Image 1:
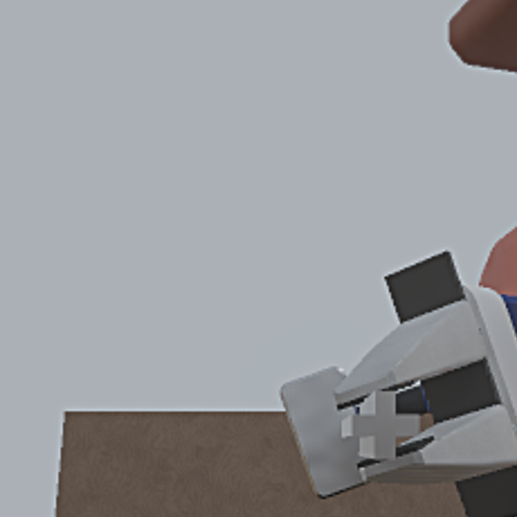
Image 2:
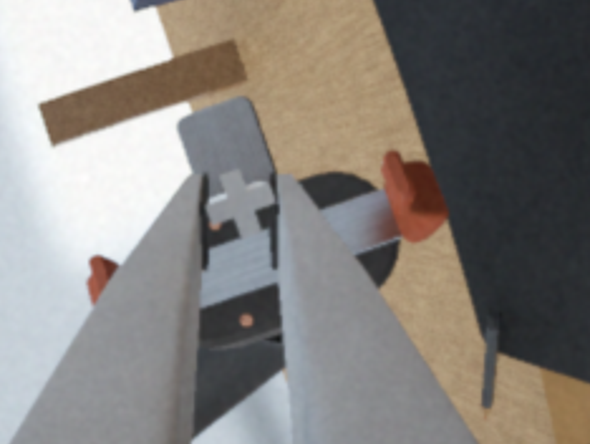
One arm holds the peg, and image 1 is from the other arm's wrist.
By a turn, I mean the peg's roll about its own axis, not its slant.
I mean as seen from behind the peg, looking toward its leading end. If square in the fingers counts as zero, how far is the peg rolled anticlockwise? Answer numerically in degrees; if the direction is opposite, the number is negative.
19
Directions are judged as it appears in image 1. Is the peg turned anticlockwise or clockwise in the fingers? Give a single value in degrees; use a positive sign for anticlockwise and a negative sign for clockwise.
-19
